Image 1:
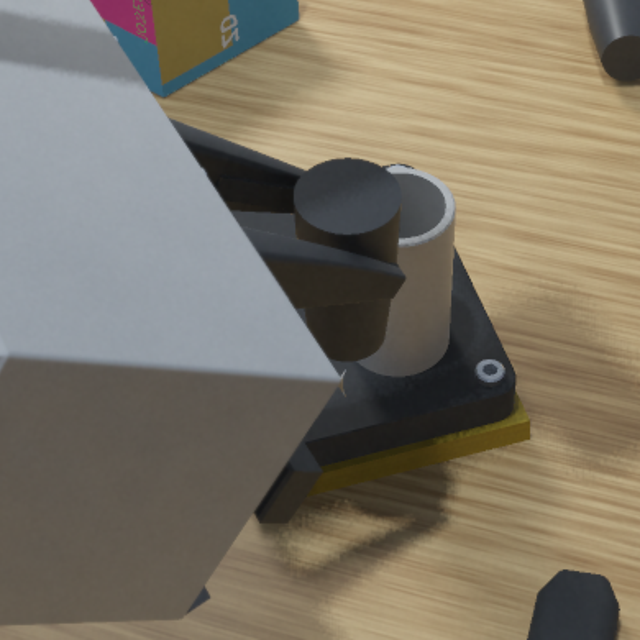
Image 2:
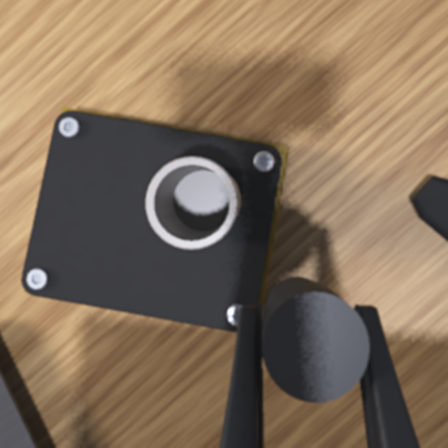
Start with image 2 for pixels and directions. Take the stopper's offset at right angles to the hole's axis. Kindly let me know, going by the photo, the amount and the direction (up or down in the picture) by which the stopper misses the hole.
Down, 24.5 mm
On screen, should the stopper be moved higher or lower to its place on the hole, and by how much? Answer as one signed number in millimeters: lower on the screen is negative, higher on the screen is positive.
+24.5 mm
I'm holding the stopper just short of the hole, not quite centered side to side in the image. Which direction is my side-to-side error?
Rightward.
